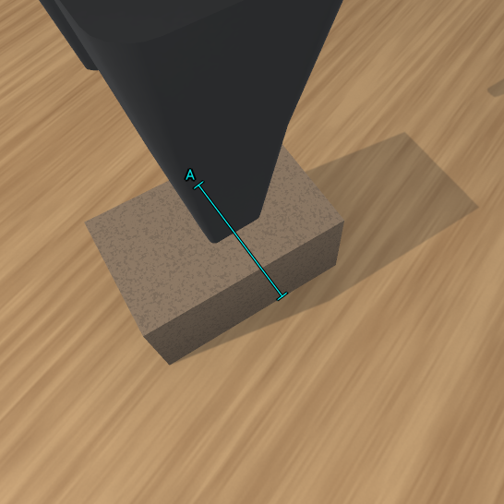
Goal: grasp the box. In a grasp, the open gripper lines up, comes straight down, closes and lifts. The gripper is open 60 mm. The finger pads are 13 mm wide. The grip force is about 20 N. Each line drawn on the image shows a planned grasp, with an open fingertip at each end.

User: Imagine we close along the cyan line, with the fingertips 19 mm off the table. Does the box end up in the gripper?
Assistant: Yes
